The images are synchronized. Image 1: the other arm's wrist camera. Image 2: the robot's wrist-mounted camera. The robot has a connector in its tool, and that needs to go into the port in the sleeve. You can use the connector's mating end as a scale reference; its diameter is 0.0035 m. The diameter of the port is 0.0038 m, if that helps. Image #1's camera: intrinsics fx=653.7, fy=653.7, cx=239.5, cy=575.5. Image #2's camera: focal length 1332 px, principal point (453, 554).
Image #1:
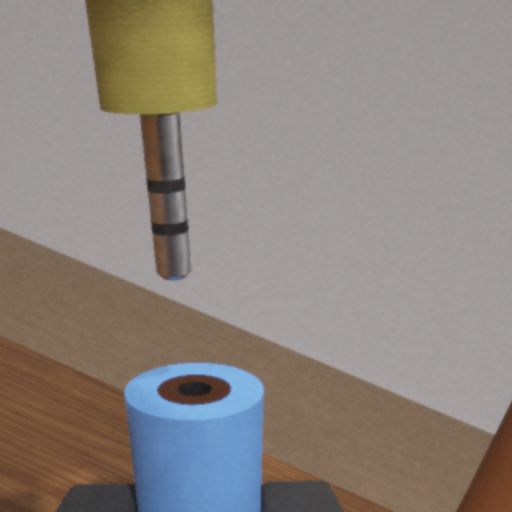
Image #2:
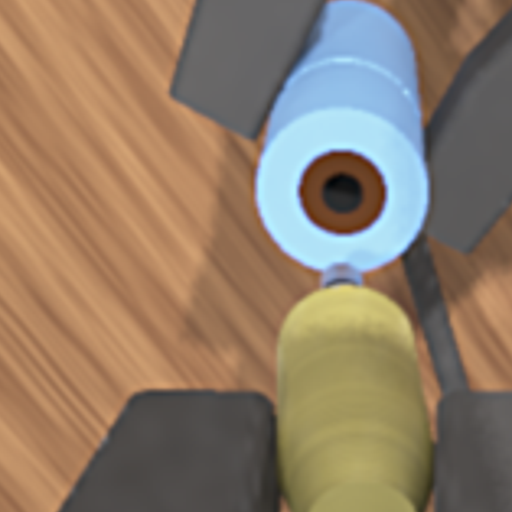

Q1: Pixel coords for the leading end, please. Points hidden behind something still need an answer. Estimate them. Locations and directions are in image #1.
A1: (174, 276)
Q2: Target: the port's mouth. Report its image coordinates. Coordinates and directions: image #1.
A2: (194, 389)
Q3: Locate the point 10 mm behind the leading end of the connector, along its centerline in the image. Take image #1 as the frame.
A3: (163, 159)
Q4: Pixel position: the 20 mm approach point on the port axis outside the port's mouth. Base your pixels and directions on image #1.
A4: (184, 170)
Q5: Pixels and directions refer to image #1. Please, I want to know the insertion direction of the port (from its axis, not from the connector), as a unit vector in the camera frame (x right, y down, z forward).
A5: [0.00, 0.78, 0.63]
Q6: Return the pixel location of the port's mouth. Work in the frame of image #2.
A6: (342, 193)
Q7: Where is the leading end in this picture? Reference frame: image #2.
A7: (340, 279)
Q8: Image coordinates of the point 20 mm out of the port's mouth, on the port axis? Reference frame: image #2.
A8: (337, 285)
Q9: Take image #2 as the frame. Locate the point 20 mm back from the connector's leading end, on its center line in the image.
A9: (349, 385)
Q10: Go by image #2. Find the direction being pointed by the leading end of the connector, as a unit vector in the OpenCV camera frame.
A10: [-0.10, -0.54, 0.83]
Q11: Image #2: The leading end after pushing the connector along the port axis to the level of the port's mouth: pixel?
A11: (343, 232)
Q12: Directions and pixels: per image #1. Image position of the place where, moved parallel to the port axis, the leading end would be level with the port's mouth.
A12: (180, 377)
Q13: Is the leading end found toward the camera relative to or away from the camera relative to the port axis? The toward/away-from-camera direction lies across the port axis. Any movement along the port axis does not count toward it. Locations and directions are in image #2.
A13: Away
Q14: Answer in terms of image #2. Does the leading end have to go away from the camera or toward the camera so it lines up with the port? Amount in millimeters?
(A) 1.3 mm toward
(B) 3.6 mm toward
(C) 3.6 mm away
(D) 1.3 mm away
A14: B
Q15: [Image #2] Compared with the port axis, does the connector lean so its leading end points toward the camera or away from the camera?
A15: Away
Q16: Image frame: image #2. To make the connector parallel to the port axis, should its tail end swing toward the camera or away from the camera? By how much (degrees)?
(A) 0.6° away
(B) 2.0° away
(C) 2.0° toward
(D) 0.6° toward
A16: B
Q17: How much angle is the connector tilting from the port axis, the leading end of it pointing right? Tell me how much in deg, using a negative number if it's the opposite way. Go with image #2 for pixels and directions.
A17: -2.9
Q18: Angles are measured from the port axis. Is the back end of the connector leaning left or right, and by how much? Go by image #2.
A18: Right, 2.9°
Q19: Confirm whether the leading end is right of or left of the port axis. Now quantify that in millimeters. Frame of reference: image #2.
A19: 0.2 mm right
